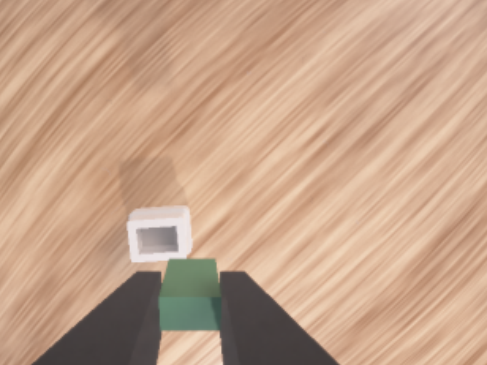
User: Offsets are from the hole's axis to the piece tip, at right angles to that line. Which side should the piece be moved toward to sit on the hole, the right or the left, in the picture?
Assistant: left

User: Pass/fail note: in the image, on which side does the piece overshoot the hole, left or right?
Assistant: Right

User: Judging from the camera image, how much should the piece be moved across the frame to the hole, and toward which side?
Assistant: 16.8 mm toward the left

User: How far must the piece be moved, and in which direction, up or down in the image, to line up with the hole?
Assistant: 1.4 mm up
